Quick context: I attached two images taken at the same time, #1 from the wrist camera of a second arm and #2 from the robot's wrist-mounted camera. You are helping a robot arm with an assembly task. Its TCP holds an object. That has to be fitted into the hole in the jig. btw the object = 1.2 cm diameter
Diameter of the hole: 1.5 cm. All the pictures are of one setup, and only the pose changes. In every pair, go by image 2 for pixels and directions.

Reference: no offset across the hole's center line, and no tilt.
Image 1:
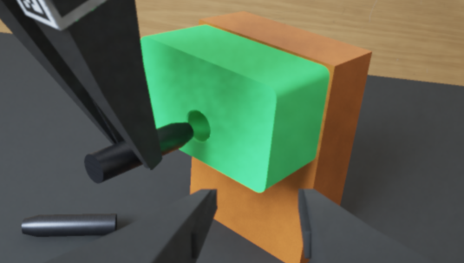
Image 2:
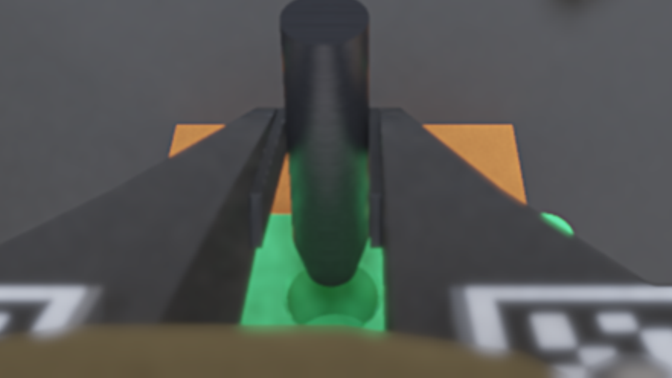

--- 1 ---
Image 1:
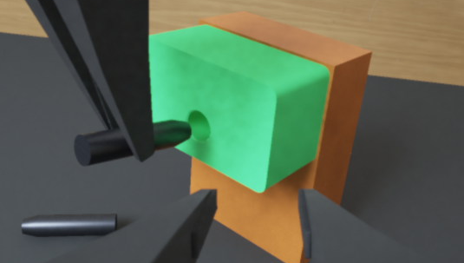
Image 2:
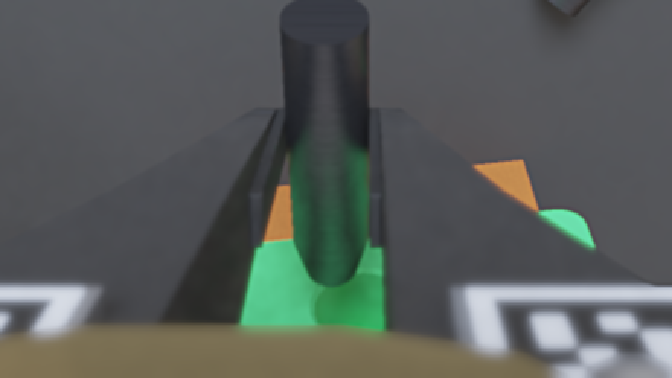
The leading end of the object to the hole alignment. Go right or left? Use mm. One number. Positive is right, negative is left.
3.5

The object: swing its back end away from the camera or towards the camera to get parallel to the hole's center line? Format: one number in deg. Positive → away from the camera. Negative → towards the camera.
7.6

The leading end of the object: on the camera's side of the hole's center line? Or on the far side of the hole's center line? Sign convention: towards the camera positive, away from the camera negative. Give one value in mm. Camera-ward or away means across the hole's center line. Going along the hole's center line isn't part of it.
2.7

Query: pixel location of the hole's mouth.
(358, 301)

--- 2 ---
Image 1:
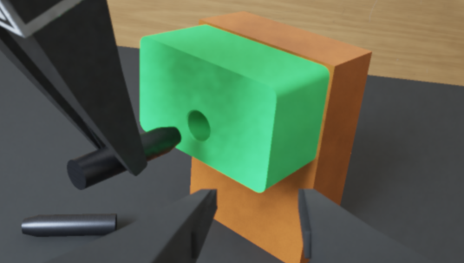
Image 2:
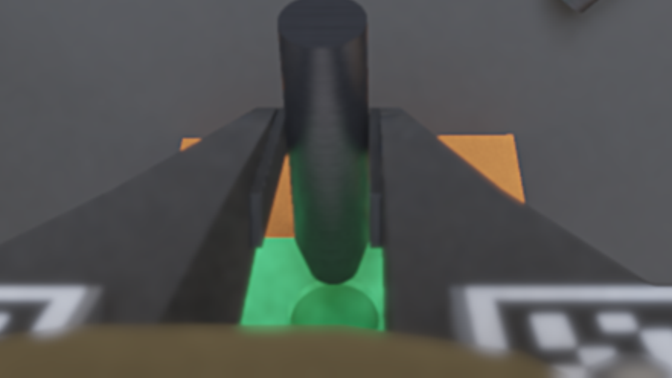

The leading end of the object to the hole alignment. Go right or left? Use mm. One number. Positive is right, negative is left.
-0.4

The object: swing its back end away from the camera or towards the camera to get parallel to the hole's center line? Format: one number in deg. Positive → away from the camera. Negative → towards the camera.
0.0

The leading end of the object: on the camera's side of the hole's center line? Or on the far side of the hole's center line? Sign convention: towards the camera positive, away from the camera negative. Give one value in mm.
0.1

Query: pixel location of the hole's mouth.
(334, 317)

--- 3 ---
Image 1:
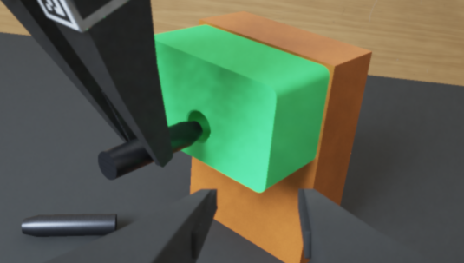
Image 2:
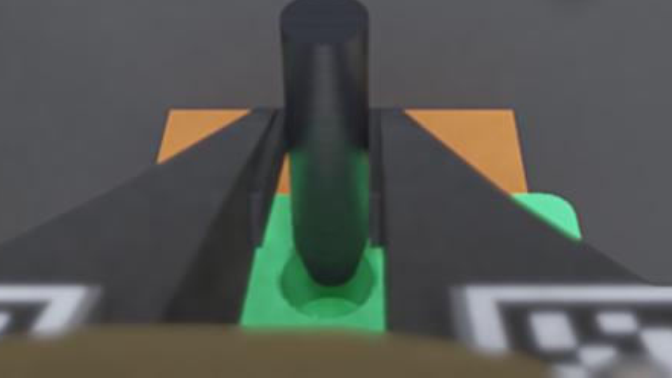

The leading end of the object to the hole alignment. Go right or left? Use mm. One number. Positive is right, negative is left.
-0.7

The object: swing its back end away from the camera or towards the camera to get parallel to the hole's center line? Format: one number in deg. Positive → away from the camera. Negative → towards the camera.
0.0

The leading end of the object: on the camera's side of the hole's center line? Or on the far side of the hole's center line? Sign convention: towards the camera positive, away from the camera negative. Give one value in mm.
-1.6

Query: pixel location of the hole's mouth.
(327, 274)

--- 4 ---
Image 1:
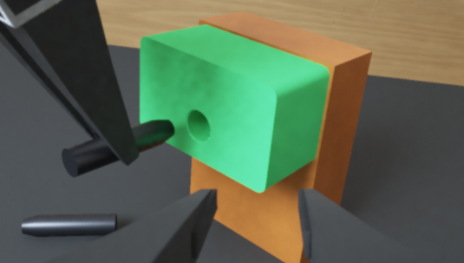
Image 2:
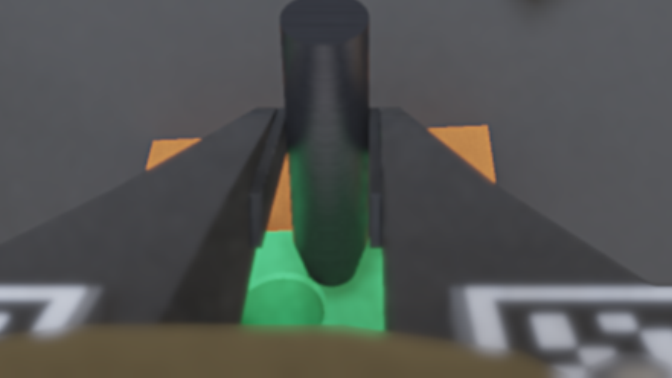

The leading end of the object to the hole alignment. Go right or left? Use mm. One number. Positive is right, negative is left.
-9.6

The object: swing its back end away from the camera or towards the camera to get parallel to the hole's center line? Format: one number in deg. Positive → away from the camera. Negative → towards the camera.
-0.1

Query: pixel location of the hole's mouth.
(278, 312)
